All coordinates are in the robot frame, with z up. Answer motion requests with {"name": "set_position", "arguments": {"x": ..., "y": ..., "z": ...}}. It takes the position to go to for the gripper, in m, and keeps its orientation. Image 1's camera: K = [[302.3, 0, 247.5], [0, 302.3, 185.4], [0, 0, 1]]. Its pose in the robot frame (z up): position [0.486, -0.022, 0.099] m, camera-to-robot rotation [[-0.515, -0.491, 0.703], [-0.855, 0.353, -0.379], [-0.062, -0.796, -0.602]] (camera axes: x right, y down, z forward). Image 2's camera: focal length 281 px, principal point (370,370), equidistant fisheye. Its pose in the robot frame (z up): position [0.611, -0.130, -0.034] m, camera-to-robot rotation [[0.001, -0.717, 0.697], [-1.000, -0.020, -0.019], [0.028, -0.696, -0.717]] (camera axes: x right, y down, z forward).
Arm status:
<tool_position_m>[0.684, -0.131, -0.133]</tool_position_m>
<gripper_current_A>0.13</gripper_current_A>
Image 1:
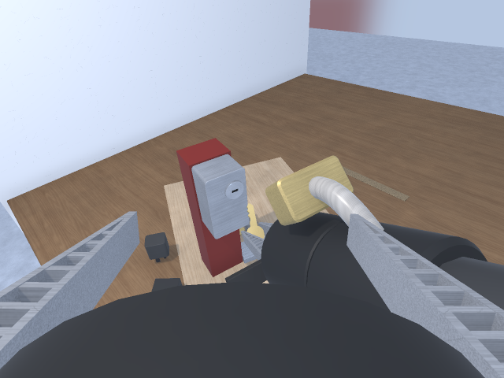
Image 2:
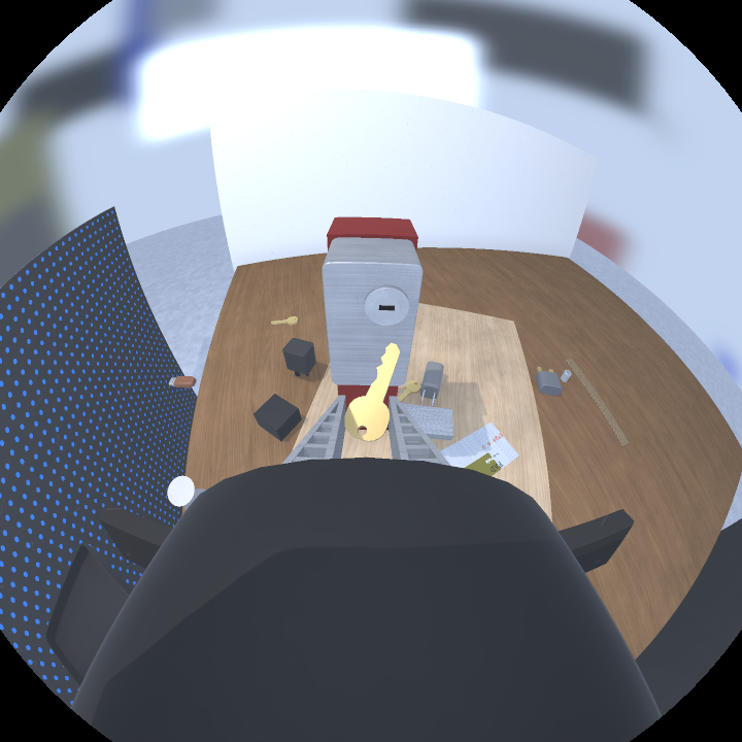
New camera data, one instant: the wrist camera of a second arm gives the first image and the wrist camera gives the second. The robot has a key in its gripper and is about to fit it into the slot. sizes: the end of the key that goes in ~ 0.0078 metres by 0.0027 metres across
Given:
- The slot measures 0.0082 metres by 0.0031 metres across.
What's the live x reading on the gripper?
0.684

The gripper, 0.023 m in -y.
{"name": "set_position", "arguments": {"x": 0.684, "y": -0.154, "z": -0.133}}
